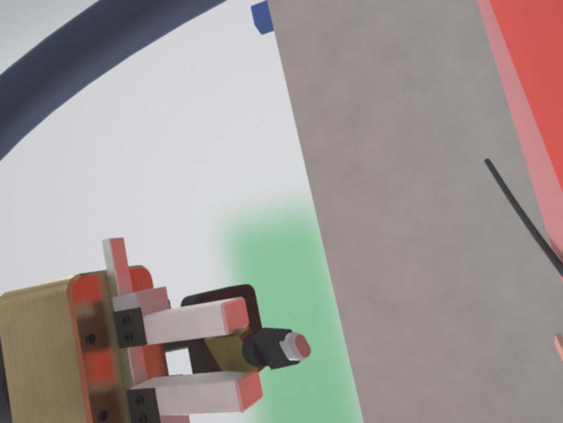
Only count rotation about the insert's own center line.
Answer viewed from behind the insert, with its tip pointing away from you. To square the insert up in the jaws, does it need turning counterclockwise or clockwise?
Counterclockwise
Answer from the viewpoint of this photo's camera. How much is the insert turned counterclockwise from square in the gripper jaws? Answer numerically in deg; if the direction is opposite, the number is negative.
19
